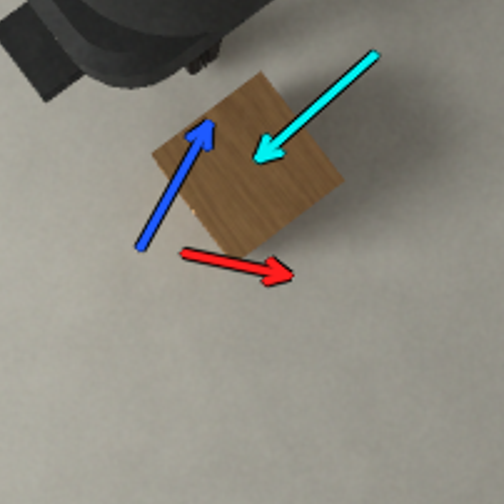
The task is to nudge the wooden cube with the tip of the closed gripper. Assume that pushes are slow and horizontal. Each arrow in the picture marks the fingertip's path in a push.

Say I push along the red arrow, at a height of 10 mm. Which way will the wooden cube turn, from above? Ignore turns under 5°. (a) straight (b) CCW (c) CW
b
